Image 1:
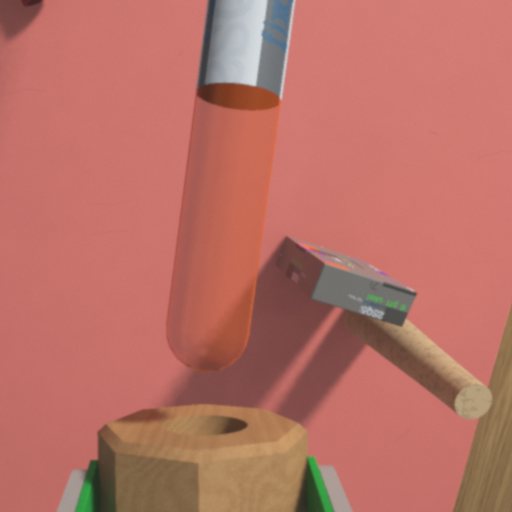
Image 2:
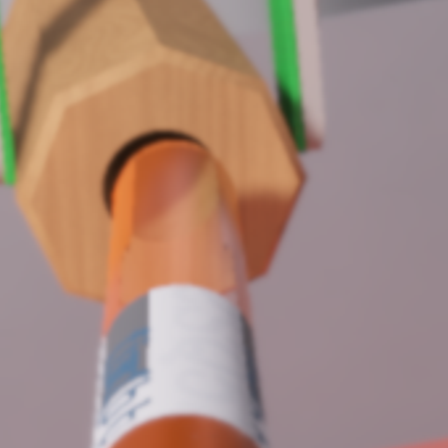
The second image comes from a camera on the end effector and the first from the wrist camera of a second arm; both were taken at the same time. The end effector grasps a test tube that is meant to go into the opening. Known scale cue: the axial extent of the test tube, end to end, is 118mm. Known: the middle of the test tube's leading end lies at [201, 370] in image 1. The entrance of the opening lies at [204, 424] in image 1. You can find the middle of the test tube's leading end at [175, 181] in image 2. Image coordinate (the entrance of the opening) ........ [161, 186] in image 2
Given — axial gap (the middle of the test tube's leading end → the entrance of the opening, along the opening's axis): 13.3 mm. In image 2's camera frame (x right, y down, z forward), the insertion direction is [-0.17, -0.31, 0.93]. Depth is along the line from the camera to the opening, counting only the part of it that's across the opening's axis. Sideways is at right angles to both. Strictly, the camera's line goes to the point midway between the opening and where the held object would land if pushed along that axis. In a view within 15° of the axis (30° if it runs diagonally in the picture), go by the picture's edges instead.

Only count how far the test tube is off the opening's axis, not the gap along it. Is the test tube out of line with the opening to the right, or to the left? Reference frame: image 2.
right
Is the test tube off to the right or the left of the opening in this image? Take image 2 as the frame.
The right
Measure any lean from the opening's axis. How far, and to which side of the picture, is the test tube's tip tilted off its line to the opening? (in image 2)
8° to the right
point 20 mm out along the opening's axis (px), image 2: [180, 232]
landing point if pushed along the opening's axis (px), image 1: [202, 430]
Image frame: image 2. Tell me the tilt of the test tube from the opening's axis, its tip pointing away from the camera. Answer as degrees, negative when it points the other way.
3
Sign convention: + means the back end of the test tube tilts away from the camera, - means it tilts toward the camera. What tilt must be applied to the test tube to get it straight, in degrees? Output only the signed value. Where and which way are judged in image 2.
+3
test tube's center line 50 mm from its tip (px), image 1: [232, 139]
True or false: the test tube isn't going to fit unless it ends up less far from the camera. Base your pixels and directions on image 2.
False
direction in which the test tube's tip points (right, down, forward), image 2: [-0.03, -0.32, 0.95]
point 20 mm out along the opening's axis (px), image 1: [203, 337]
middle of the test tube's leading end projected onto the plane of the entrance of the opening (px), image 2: [162, 153]
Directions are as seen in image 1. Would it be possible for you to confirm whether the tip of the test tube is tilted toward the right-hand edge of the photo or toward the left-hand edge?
It is tilted toward the left-hand edge.
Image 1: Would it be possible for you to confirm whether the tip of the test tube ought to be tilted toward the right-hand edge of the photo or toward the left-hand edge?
It ought to be tilted toward the right-hand edge.
